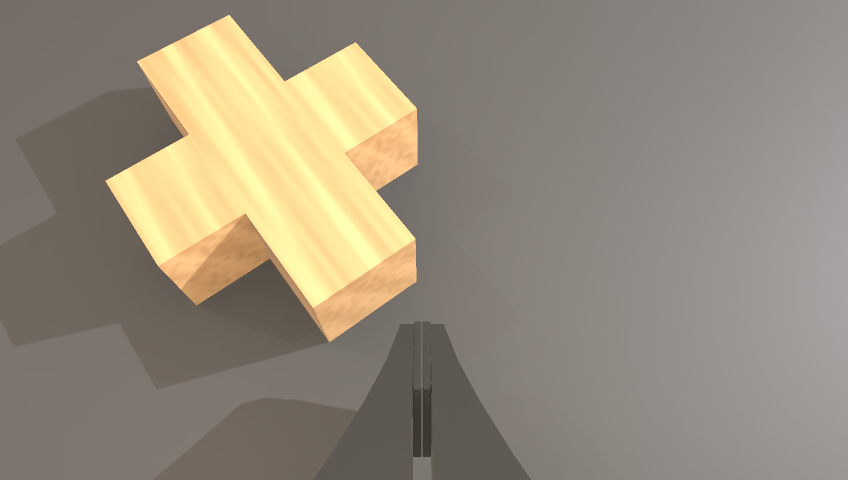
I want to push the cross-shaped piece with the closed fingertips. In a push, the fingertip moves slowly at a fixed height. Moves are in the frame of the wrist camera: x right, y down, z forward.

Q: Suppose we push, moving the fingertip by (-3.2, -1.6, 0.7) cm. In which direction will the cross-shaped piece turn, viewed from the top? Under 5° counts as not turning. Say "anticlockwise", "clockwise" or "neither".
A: clockwise

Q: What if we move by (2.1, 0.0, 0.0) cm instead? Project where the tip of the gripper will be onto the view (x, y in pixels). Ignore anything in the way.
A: (524, 354)

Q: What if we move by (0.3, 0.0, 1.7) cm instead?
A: (434, 340)

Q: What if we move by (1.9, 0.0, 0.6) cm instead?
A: (512, 348)
